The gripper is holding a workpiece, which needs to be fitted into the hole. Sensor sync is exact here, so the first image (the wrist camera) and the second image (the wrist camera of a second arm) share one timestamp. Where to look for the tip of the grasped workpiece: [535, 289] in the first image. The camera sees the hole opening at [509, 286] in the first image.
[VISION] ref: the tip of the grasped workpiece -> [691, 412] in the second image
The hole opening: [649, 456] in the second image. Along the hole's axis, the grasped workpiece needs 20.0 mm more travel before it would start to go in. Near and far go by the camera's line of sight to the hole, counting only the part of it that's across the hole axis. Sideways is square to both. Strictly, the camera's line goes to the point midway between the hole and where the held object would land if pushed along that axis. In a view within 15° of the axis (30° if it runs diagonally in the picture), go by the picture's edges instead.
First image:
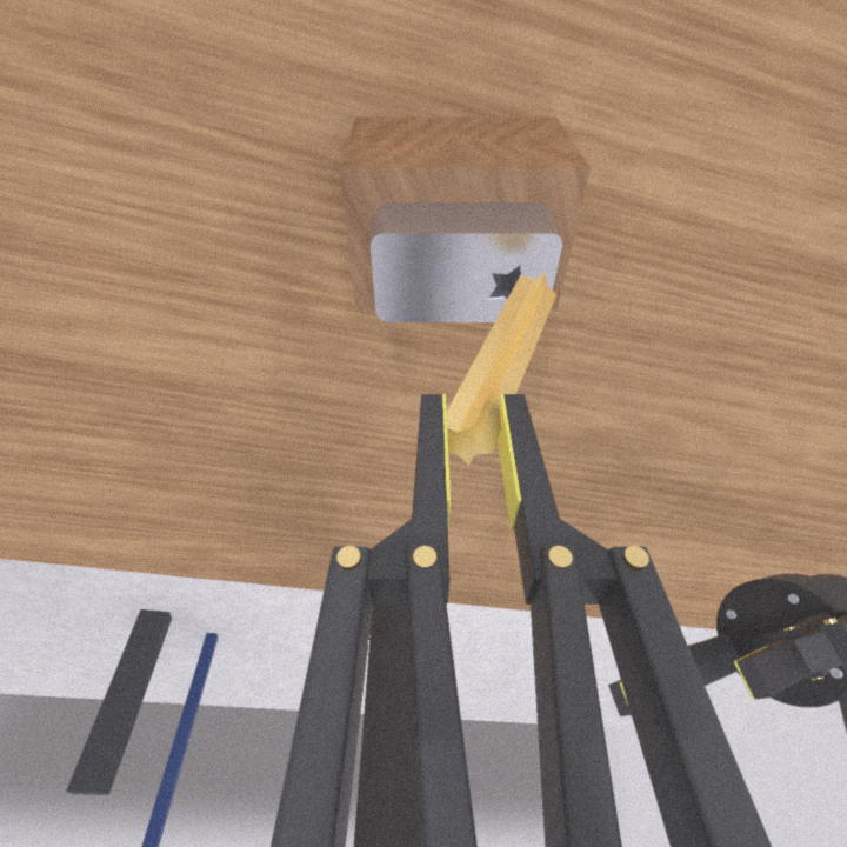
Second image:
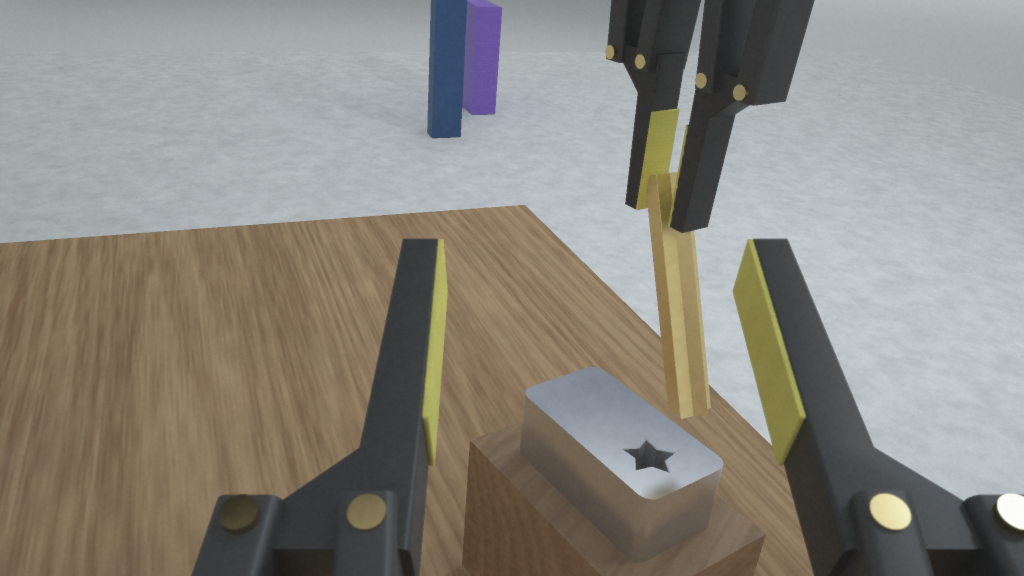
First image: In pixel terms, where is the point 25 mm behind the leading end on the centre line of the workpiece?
[519, 324]

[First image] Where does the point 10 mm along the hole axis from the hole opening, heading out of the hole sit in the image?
[512, 299]

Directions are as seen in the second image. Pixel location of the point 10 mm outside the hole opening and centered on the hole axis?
[654, 434]

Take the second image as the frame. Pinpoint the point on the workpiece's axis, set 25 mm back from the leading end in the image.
[684, 344]

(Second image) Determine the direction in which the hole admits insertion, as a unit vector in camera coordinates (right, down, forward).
[-0.08, 0.89, 0.46]

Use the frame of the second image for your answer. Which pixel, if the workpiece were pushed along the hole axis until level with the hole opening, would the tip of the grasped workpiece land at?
[681, 456]

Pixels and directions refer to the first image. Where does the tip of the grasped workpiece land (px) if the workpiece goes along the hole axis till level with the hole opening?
[527, 263]

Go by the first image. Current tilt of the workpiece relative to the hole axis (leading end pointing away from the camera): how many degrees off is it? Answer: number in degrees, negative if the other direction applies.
10

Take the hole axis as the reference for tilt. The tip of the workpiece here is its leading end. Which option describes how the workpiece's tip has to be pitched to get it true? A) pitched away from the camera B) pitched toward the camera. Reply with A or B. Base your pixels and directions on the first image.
B

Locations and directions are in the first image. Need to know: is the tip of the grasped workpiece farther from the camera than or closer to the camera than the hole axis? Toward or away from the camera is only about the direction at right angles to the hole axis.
closer

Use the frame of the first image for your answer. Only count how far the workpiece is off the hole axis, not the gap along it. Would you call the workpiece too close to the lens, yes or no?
Yes

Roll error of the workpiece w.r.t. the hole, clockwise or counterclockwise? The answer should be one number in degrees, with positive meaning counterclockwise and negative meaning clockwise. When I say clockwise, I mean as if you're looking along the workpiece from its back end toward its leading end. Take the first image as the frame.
0

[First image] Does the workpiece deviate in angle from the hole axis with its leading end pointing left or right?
right

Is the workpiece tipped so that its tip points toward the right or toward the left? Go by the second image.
Its tip points toward the right.

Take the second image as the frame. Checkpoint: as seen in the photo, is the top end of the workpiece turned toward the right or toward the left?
left

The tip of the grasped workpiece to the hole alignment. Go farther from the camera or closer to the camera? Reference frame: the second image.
closer

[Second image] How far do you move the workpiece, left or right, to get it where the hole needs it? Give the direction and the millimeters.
11 mm left
